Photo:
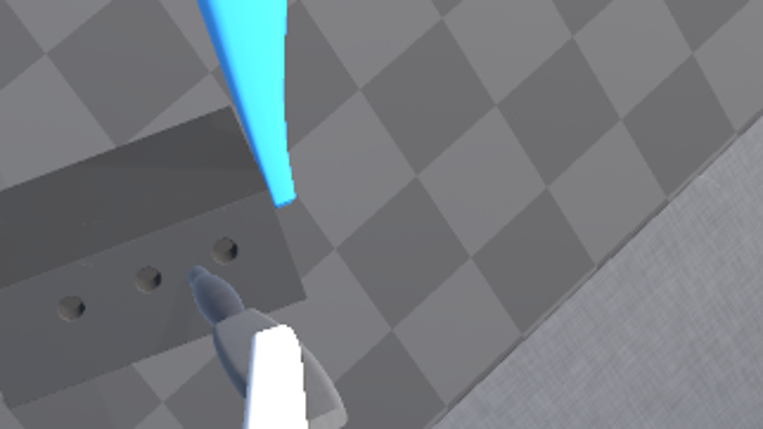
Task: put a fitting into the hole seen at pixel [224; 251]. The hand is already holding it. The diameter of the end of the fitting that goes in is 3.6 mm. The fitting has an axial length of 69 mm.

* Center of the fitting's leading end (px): (197, 276)
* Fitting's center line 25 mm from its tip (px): (231, 319)
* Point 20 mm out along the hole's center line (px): (240, 300)
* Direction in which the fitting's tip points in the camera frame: [-0.20, -0.14, 0.97]
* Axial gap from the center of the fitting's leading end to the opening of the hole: 2 mm
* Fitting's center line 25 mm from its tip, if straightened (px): (213, 342)
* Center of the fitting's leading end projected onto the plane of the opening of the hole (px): (196, 271)
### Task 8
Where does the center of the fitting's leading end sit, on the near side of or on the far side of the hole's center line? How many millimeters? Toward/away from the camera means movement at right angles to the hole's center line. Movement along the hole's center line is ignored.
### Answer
Far side, 2 mm
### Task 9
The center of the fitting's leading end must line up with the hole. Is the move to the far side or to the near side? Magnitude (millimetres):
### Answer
Near side, 2 mm
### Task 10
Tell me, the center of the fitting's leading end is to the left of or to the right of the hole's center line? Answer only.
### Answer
Left
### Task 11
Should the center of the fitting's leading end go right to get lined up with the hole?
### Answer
Yes
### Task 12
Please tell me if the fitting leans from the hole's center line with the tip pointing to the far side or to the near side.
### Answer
Far side
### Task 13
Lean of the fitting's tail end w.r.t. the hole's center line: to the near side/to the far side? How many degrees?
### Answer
Near side, 6°
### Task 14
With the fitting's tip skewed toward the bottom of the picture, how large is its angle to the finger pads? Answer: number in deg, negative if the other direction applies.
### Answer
5
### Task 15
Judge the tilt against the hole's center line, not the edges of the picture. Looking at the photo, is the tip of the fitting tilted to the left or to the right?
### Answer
To the left.
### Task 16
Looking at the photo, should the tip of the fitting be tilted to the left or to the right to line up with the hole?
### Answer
To the right.
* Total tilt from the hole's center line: 10°
